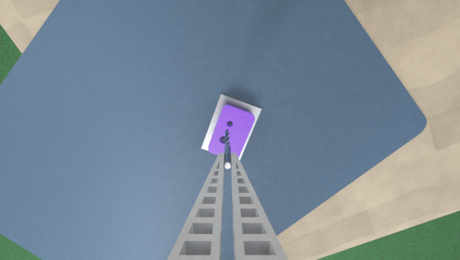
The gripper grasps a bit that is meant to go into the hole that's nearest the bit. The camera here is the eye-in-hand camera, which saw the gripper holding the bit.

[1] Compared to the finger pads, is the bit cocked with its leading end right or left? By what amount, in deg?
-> 0°

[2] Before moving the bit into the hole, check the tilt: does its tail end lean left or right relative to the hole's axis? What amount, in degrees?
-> 0°

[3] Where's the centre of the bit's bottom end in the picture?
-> (227, 131)

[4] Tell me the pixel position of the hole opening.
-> (229, 123)

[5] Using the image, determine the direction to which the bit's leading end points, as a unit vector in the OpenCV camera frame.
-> [0.00, -0.27, 0.96]

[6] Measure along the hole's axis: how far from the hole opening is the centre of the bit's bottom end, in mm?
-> Unclear from this far: probably 22 to 45 mm. A closer look would settle it.

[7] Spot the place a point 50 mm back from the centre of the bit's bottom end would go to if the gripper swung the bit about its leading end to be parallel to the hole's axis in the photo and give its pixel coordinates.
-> (227, 152)

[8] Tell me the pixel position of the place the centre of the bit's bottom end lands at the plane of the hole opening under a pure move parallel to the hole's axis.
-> (227, 123)
